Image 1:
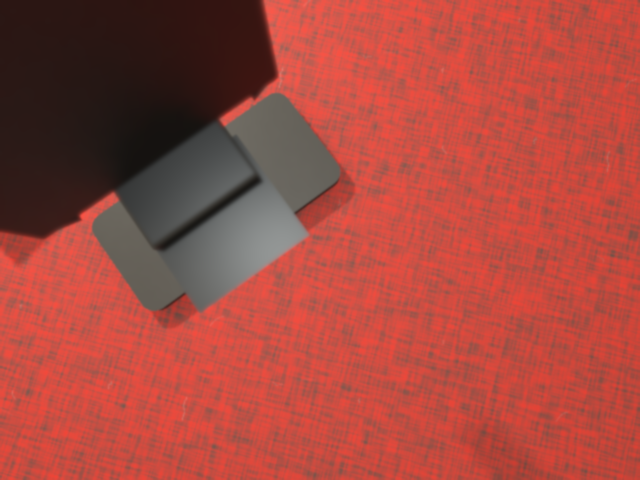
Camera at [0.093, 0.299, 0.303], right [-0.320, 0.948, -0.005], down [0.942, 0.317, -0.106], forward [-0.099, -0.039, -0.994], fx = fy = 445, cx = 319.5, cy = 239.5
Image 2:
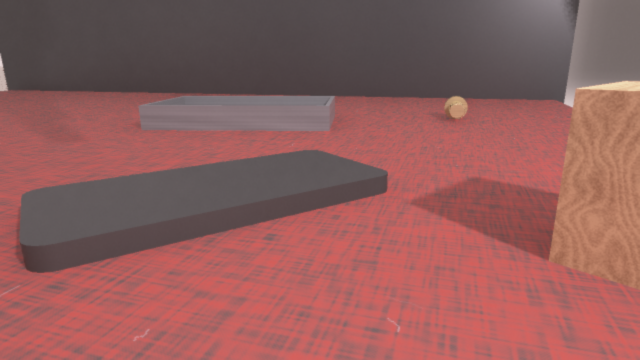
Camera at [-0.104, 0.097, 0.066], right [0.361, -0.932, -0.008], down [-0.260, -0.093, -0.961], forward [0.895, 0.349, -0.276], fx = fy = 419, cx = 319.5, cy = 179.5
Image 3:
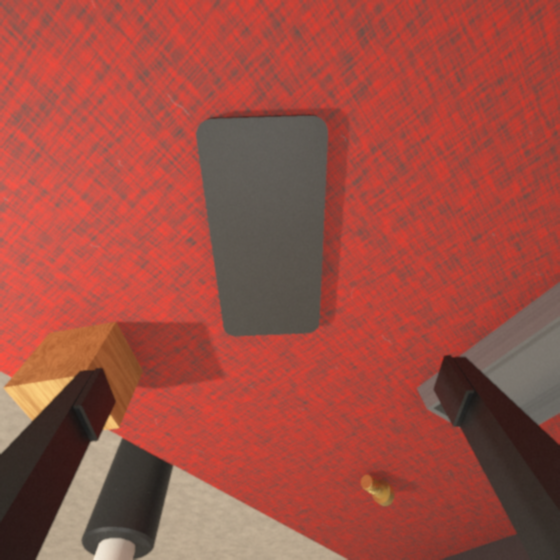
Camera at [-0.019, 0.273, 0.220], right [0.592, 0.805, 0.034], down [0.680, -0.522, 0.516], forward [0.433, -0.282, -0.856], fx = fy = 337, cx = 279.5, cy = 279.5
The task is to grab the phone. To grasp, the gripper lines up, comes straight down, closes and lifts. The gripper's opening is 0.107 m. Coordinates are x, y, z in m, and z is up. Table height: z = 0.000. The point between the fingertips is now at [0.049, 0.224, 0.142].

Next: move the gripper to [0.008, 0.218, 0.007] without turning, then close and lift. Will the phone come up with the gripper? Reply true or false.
false

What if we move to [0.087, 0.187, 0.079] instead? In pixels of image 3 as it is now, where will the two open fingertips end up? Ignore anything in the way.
[164, 362] and [352, 355]

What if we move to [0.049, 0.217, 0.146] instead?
[90, 402] and [419, 390]
